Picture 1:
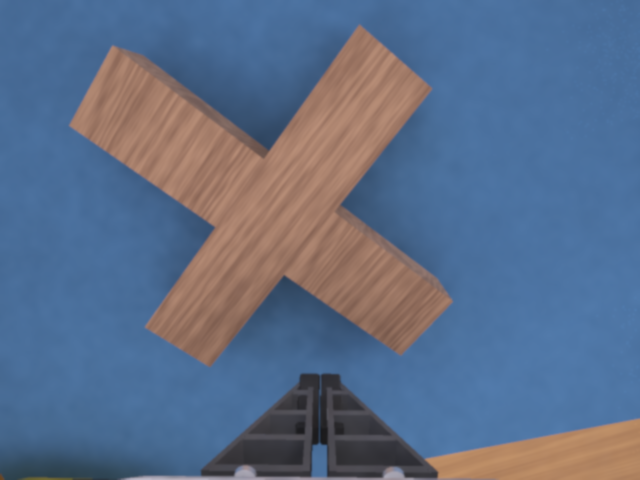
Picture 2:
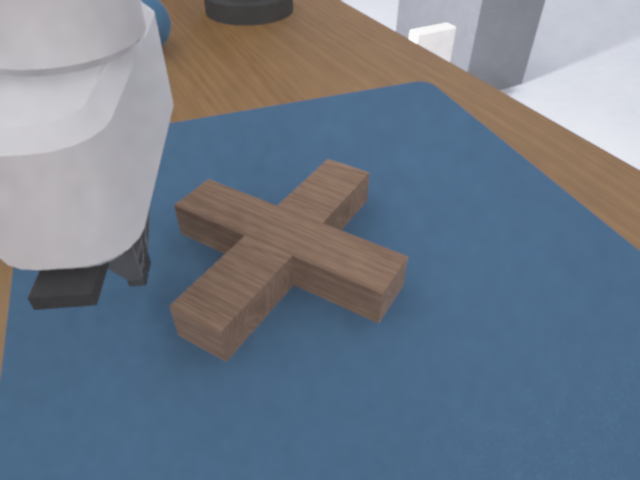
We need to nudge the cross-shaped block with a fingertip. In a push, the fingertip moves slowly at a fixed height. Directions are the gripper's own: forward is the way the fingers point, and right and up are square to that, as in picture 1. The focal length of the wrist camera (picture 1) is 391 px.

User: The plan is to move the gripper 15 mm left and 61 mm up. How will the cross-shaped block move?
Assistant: It slides along with almost no turn.

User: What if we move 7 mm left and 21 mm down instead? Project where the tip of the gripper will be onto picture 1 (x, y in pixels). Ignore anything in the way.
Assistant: [302, 426]

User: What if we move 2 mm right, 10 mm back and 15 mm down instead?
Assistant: [324, 434]

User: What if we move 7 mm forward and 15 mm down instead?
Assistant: [319, 401]

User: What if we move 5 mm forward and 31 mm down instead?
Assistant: [319, 436]
